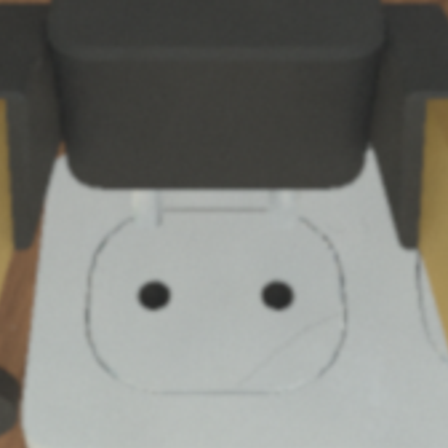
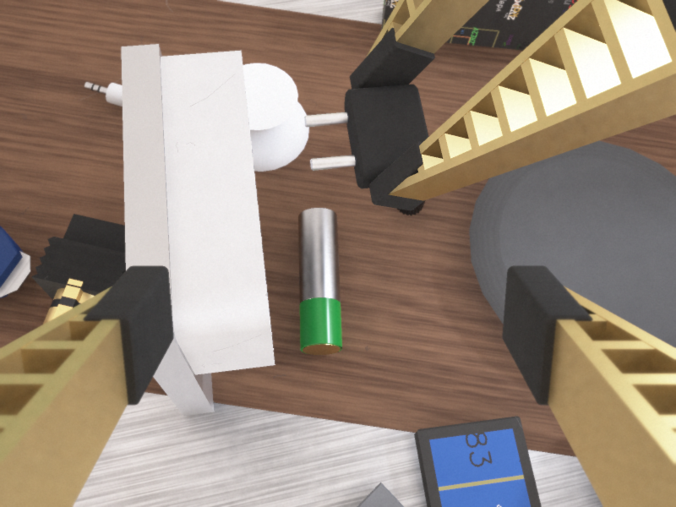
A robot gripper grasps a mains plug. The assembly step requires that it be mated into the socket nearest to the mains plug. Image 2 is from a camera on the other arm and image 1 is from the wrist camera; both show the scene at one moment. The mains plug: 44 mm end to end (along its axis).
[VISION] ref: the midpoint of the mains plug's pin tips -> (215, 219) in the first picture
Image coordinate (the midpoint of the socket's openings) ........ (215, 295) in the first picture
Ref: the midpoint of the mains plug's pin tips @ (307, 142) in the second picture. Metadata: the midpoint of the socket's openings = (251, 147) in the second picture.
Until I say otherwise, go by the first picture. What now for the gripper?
It's lined up and straight, so guide it straight in.
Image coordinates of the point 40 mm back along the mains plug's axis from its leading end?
(215, 28)
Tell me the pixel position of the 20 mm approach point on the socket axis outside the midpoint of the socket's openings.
(215, 222)
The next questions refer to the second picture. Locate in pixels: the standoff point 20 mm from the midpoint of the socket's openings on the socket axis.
(305, 143)
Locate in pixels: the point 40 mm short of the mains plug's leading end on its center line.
(412, 133)
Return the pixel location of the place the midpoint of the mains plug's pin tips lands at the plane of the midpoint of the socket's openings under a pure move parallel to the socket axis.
(251, 147)
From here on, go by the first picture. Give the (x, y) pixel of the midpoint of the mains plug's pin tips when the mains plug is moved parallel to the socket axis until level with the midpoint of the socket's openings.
(215, 295)
